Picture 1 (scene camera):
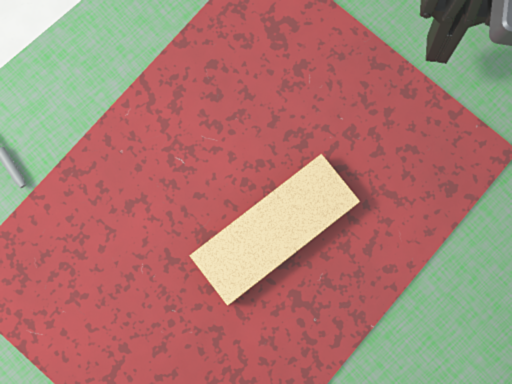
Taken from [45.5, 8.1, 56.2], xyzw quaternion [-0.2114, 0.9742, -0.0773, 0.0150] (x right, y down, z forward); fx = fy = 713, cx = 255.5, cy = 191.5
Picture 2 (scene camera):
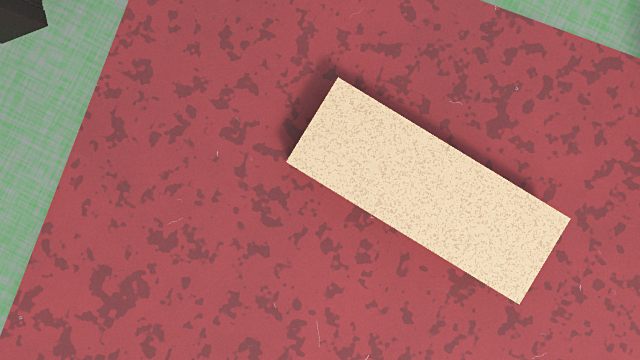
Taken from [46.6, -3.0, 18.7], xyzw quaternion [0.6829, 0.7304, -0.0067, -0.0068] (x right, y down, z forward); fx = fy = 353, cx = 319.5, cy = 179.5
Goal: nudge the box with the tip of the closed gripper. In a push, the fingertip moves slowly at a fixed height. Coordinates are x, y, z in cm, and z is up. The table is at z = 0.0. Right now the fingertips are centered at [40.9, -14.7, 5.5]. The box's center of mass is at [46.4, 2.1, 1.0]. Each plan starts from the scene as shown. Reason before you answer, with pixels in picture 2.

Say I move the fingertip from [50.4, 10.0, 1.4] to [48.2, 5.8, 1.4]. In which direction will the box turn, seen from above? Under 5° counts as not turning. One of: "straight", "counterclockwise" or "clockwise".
Center of mass: [421, 190]
Path: [580, 283] to [497, 232]
Looking along the push, its line passes 0.1 cm right of the center of mass.
That leaves almost no lever to turn it.
Answer: straight

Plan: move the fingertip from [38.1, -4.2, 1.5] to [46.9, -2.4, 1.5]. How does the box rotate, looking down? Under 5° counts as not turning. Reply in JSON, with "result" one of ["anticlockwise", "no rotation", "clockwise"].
Center of mass: [421, 190]
Path: [306, 12] to [331, 193]
Looking along the push, its line passes 4.5 cm right of the center of mass.
Pushing on the right turns it counterclockwise.
Answer: {"result": "anticlockwise"}

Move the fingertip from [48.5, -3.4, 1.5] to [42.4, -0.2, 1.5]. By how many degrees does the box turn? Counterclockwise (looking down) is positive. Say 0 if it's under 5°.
Center of mass: [421, 190]
Path: [308, 225] to [381, 105]
Looking along the push, its line passes 3.9 cm left of the center of mass.
Pushing on the left turns it clockwise.
Answer: -42
